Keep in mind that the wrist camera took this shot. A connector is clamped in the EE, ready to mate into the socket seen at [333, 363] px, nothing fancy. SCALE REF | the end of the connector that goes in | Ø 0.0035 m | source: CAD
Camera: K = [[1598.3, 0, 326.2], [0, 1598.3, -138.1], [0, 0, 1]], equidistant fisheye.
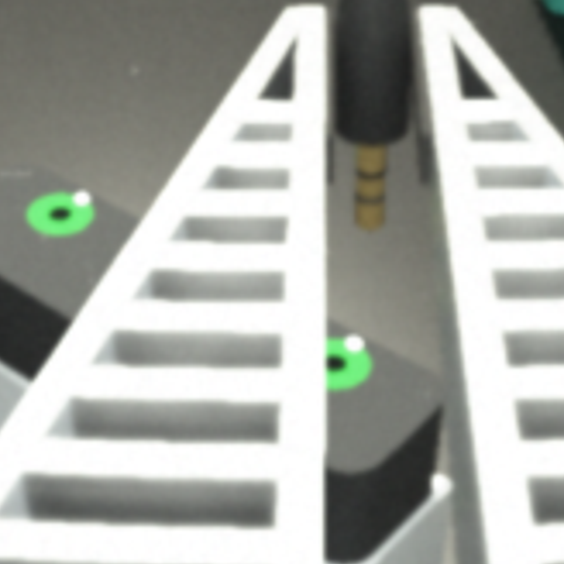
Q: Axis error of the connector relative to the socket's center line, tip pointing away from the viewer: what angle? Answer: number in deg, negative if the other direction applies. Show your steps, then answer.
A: If it were straight, the connector would be seen about 52° from end-on
It's seen about 53° from end-on
Its tail end leans 53 - 52 = 1° away from the viewer, so its tip points toward the viewer
Answer: -1

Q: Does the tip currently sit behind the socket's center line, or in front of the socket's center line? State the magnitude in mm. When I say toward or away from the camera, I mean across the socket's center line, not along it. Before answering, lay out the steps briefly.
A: Tip at [369, 224], socket at [333, 363]
Gap along the axis ≈ 34.3 mm
Pushed straight in, it lands at [355, 432]
Its miss has a component of 67.7 px toward the viewer
Scale that way ≈ 5.16 px/mm
Offset = 67.7 / 5.16 = 13.1 mm
Answer: 13.1 mm in front

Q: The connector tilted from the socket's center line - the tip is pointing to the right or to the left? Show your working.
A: Tip at [369, 224]
20 mm back along its center line: [372, 80]
If it were straight, that would be at [378, 80]
The difference has a component of 6.7 px to the left
At about 9.13 px/mm, that's 6.7 / 9.13 = 0.7 mm
Its tail end leans asin(0.7 / 20) = 2° that way, so its tip points to the right
Answer: right
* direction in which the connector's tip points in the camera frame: [0.00, 0.91, 0.41]
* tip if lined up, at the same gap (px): [344, 158]
